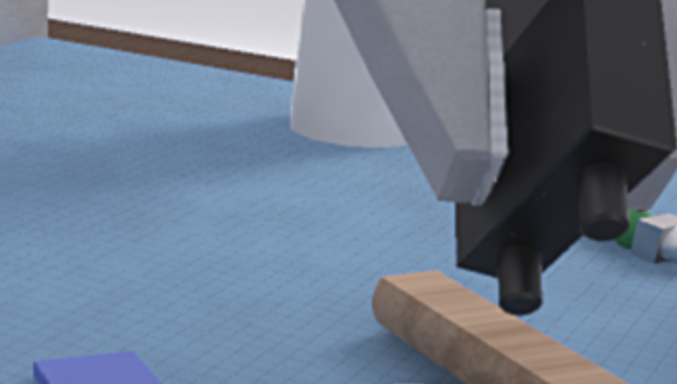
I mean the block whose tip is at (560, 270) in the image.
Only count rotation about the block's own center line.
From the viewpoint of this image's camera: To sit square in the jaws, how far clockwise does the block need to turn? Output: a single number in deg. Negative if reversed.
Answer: -16.9
